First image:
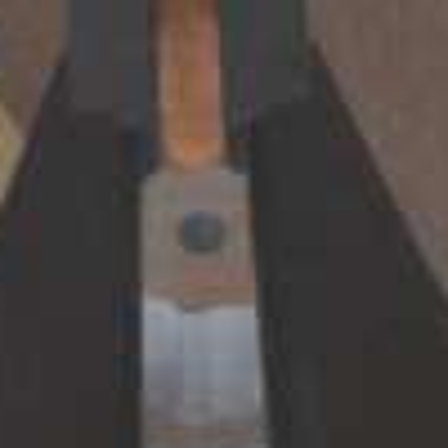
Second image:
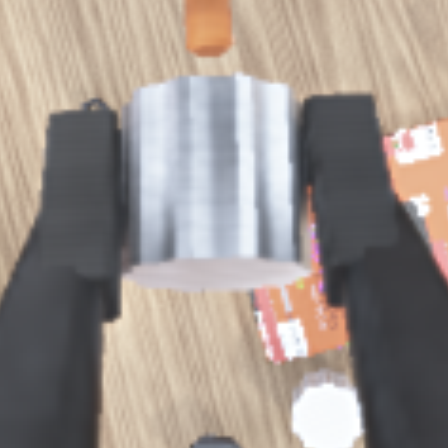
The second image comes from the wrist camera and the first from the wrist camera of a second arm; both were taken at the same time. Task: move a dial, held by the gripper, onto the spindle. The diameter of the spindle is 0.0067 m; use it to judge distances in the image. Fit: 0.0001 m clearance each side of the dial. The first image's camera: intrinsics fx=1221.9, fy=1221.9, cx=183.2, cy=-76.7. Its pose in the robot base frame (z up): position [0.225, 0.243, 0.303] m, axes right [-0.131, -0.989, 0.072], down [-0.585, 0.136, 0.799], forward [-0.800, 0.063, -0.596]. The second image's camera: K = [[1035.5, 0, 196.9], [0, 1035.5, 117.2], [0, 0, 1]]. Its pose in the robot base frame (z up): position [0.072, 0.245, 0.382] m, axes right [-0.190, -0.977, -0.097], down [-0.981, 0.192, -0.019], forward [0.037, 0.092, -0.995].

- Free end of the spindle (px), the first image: [194, 151]
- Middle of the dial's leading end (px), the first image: [202, 233]
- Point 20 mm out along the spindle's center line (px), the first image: [201, 254]
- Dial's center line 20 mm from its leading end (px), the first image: [203, 332]
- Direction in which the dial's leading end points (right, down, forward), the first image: [-0.01, -0.82, -0.58]
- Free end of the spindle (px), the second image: [210, 51]
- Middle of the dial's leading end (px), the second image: [212, 107]
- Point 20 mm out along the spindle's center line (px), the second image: [218, 187]
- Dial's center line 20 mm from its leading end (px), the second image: [215, 253]
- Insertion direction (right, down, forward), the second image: [-0.06, -0.95, 0.31]
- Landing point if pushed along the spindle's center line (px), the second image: [208, 38]
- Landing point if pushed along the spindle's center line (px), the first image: [199, 180]
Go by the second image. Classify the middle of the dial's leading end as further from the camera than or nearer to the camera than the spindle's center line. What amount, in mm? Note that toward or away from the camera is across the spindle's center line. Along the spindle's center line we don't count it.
Nearer, 4.7 mm
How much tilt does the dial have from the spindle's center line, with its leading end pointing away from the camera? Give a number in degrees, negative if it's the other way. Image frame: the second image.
1
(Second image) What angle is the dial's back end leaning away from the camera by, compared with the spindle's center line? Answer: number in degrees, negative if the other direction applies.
-1
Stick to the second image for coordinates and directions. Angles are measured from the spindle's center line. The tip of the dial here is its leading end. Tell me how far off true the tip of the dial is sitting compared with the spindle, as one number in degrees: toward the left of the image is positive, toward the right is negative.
-2°
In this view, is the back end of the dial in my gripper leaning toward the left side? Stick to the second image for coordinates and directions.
Yes
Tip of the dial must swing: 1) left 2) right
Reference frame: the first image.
1
